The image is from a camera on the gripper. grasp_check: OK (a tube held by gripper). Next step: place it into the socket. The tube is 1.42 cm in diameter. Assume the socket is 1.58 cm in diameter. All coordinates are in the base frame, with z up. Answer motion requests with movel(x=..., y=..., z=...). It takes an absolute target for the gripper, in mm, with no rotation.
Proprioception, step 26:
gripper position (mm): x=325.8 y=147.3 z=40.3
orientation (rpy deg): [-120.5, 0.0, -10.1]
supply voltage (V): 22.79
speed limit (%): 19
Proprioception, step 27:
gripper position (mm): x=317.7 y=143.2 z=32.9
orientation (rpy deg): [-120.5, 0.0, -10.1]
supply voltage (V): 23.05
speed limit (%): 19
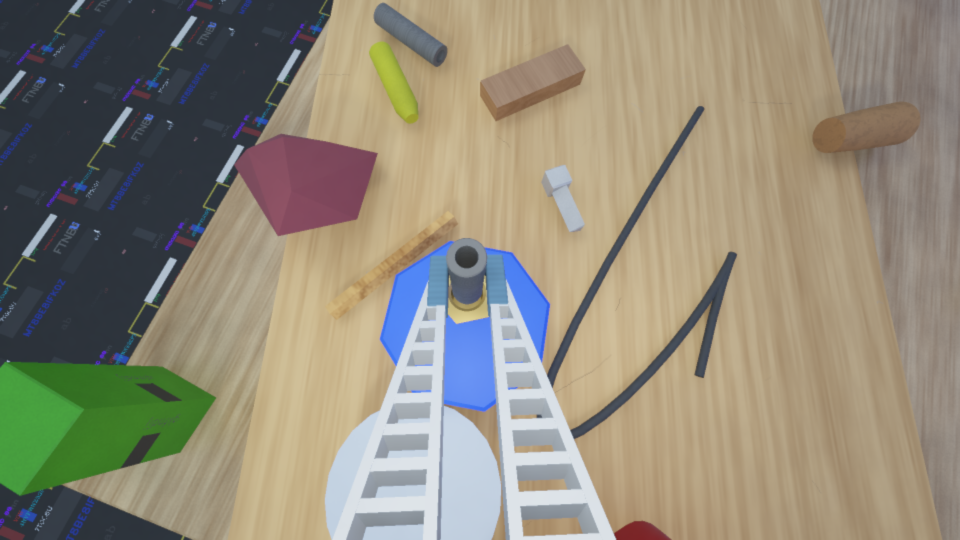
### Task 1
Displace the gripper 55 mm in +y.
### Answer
movel(x=317.7, y=198.2, z=32.9)
